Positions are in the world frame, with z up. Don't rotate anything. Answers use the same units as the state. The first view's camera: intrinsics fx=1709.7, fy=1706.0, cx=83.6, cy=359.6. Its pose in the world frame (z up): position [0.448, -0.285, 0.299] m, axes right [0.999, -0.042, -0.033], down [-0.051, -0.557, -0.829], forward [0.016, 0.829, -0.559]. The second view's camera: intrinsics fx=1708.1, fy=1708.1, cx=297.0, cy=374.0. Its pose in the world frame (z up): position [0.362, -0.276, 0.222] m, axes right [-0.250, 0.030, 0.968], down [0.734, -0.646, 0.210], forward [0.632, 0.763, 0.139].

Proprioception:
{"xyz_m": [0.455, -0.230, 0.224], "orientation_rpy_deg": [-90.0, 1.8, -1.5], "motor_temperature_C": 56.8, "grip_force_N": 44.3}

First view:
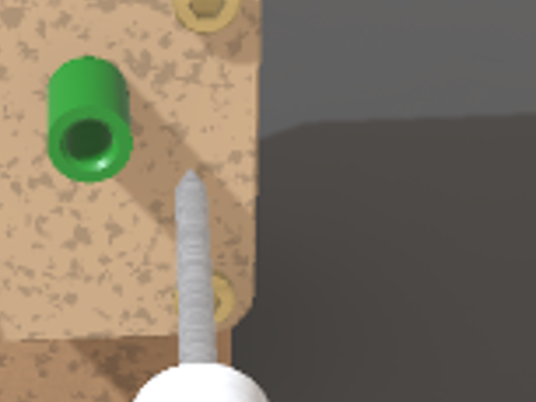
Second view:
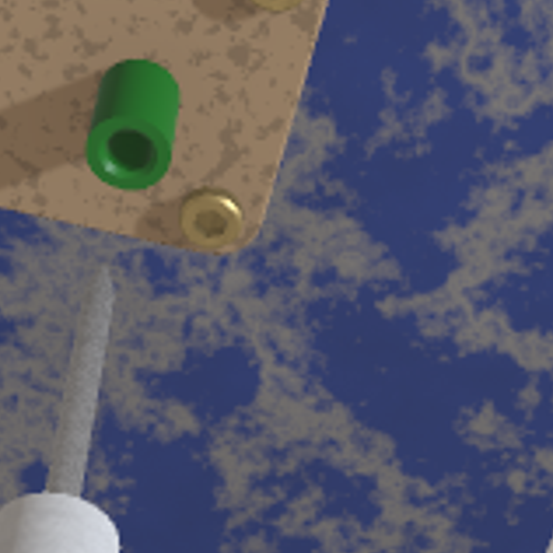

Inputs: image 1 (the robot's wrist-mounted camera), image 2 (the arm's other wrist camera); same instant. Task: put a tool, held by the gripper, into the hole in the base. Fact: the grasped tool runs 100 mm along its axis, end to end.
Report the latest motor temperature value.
56.8 C
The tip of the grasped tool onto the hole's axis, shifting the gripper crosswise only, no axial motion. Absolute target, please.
[0.446, -0.230, 0.224]
